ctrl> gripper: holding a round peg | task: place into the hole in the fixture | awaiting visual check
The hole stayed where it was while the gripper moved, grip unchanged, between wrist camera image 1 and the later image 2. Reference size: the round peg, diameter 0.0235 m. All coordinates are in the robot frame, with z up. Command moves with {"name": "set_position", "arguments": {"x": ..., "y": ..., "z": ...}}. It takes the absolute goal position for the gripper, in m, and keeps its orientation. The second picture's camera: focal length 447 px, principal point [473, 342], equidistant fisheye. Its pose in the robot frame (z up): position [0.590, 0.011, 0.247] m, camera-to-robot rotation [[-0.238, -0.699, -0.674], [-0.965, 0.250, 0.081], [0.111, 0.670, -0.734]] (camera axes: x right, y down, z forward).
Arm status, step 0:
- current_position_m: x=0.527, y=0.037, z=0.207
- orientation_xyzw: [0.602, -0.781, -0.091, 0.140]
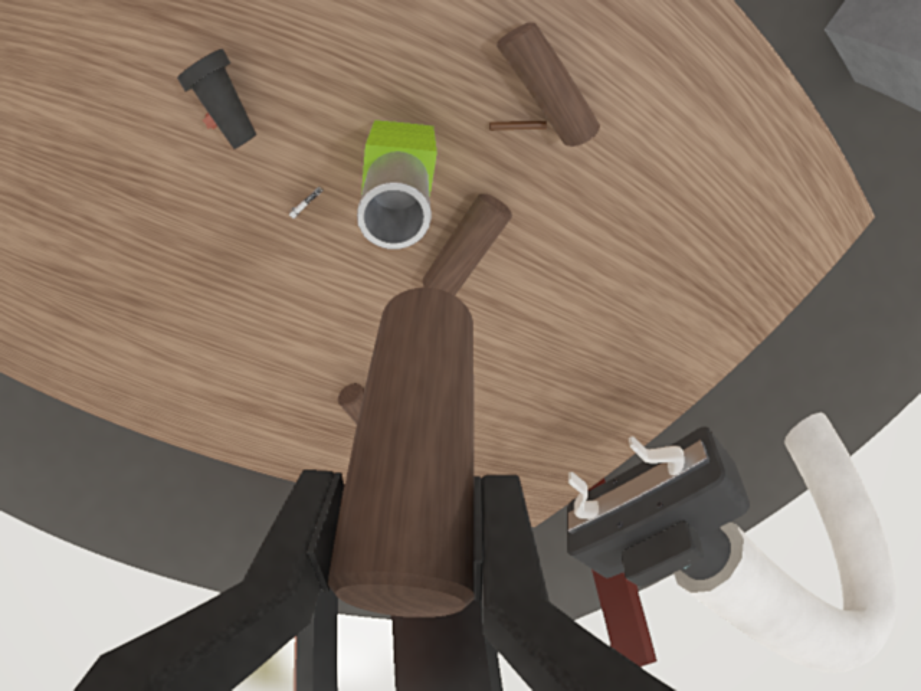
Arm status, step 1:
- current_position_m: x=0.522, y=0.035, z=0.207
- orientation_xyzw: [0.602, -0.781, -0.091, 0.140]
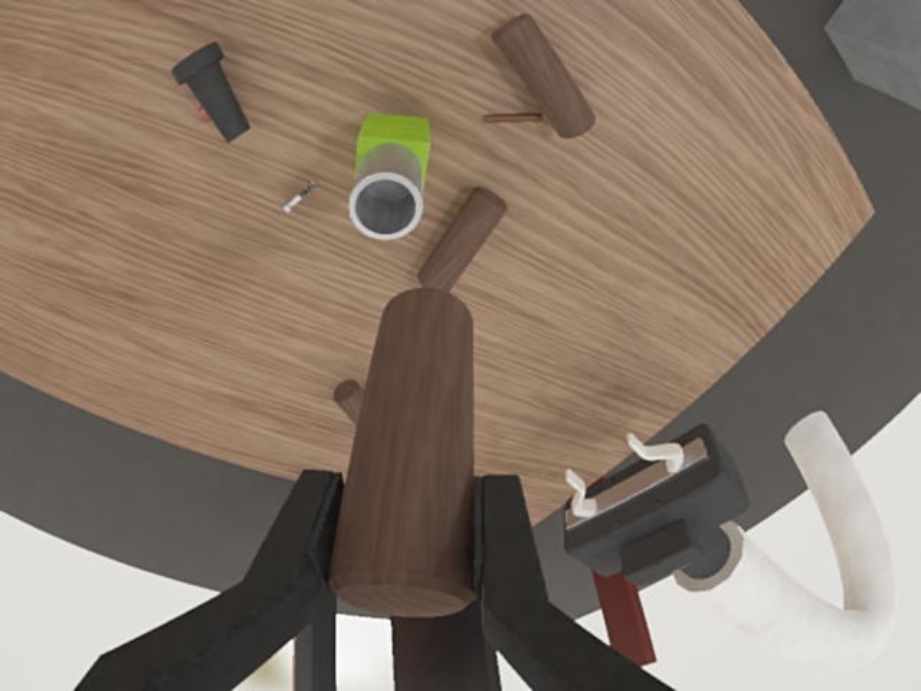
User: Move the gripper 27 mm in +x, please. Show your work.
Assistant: Now at x=0.522, y=0.035, z=0.207
Move by x=0.027, y=0.000, z=0.000
x: 0.522 + 0.027 = 0.549
y: 0.035 + 0.000 = 0.035
z: 0.207 + 0.000 = 0.207
=> {"name": "set_position", "arguments": {"x": 0.549, "y": 0.035, "z": 0.207}}
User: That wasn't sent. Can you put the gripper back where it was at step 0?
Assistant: {"name": "set_position", "arguments": {"x": 0.527, "y": 0.037, "z": 0.207}}
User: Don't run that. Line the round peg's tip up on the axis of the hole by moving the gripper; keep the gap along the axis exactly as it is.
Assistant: {"name": "set_position", "arguments": {"x": 0.526, "y": 0.049, "z": 0.207}}
